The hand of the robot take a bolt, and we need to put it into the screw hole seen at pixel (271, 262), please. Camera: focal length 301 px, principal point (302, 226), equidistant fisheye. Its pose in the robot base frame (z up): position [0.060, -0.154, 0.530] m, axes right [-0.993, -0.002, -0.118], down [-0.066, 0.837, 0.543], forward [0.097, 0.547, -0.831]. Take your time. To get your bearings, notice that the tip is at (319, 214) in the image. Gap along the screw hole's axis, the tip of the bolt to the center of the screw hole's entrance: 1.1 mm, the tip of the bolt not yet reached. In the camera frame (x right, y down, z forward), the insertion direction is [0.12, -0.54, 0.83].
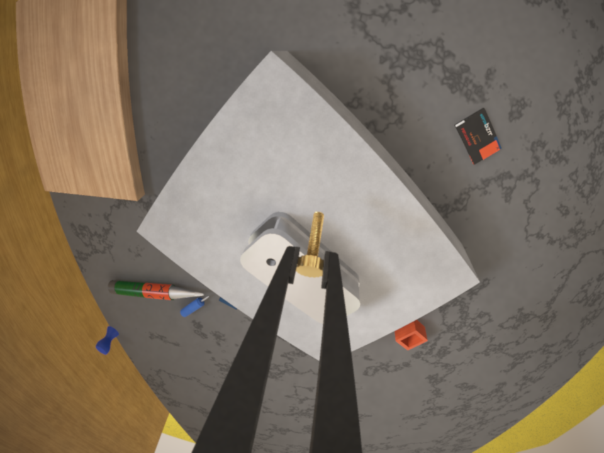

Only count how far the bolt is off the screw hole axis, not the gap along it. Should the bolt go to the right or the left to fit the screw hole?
It should go to the left.
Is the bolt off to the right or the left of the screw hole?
It's off to the right.
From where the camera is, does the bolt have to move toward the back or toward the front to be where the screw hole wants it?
back
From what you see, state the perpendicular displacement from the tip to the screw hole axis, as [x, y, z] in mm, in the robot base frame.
[24.5, 32.1, 0.0]
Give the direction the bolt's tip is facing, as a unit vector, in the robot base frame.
[-0.06, -0.42, -0.91]
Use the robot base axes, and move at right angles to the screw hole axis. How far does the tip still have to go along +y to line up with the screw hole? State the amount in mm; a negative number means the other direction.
+32
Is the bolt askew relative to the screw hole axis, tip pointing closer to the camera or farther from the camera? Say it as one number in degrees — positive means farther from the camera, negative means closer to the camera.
-25
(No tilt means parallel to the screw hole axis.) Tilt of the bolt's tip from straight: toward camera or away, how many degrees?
Toward, 25°
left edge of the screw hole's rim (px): (266, 261)
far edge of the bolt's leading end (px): (317, 217)
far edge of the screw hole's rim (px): (270, 266)
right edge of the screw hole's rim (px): (276, 263)
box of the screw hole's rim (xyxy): [266, 258, 276, 266]
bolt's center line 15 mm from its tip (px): (314, 242)
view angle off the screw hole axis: 42°
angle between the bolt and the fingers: 25°
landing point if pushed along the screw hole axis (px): (319, 213)
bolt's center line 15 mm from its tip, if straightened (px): (316, 232)
